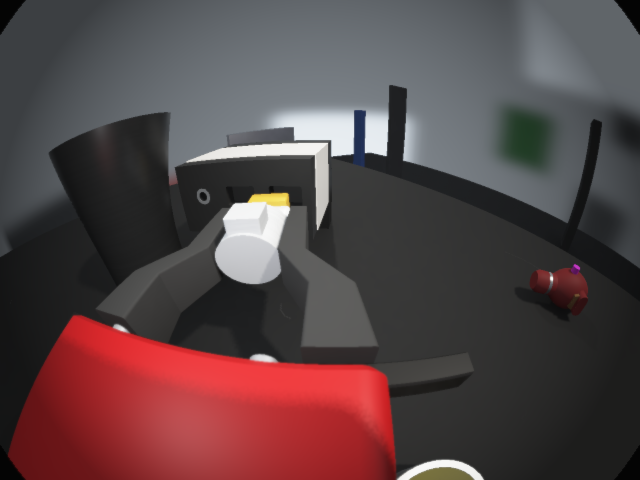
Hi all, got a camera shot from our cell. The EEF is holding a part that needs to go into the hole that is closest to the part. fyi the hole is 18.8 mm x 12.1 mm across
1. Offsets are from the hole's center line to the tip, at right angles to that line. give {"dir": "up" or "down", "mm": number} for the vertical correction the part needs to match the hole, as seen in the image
{"dir": "down", "mm": 1.2}
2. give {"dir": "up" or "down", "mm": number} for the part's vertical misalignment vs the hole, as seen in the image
{"dir": "up", "mm": 1.2}
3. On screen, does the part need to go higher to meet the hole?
No
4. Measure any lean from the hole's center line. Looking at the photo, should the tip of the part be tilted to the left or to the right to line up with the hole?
To the right.
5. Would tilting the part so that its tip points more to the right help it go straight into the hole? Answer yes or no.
yes
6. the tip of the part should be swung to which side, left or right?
right
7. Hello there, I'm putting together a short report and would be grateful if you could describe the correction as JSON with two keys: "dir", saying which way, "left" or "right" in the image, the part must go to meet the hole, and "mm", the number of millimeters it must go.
{"dir": "right", "mm": 2.9}
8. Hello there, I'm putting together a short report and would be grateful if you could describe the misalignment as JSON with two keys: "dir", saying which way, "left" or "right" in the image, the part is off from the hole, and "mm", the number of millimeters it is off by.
{"dir": "left", "mm": 2.9}
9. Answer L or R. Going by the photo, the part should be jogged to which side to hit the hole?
R
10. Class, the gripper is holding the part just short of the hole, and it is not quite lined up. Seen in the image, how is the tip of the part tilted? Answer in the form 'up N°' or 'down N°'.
up 2°
